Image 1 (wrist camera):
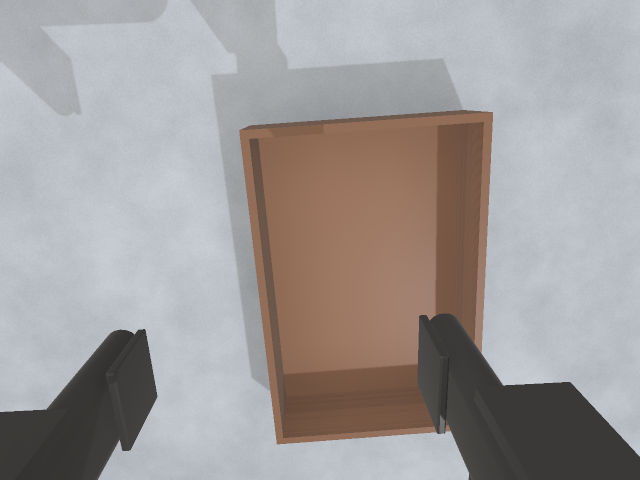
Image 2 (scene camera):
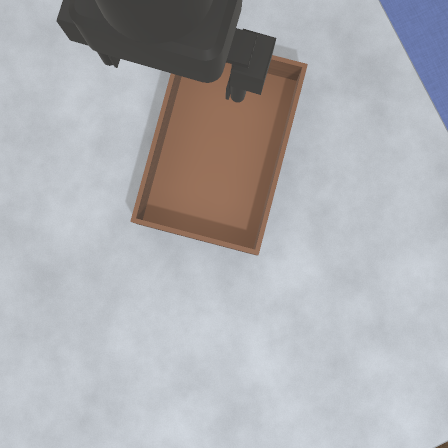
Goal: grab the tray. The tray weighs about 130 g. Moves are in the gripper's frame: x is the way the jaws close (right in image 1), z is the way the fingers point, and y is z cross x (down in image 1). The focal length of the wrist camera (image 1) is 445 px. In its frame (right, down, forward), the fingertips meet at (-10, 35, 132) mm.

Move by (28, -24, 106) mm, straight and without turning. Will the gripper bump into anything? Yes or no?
Yes

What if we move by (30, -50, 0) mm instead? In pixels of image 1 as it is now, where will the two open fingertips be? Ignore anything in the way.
(238, 192) and (536, 178)

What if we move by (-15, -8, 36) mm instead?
(141, 291) and (355, 281)

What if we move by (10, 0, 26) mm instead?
(204, 319) and (427, 308)

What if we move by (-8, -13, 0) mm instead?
(115, 325) and (390, 311)

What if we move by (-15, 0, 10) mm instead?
(116, 347) and (364, 334)
